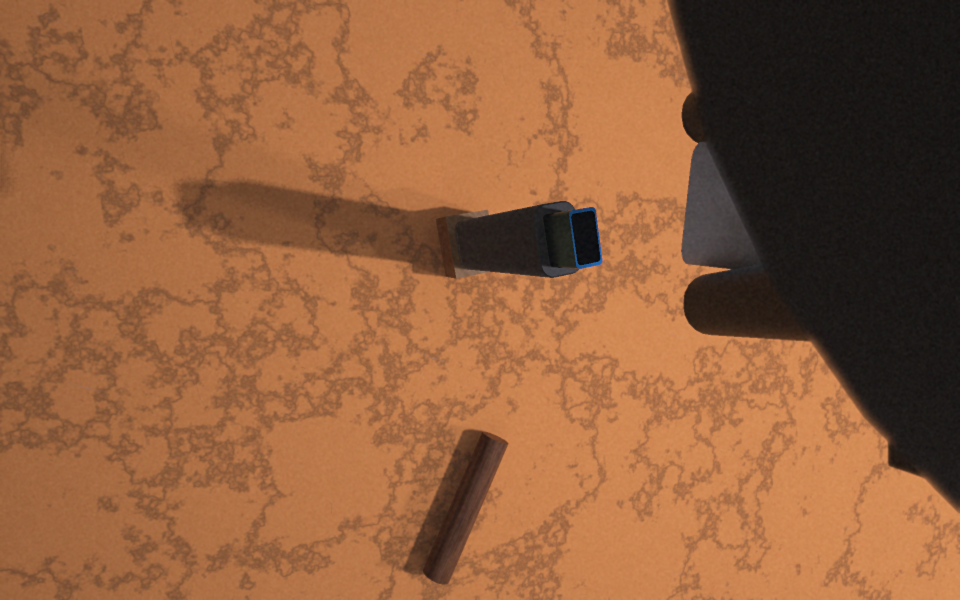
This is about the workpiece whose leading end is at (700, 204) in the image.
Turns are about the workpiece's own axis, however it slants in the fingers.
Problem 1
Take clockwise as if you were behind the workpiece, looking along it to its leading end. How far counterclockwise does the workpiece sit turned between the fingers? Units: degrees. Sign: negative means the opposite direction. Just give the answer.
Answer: +8
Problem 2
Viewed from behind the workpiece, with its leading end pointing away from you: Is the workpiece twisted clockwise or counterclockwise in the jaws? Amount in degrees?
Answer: 8 degrees counterclockwise
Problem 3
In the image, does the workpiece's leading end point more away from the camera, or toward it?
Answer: away
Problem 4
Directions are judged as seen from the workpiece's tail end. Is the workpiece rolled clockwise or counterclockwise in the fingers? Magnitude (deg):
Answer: 8 degrees counterclockwise
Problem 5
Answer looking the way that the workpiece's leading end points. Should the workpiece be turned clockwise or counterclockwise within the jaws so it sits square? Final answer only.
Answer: clockwise
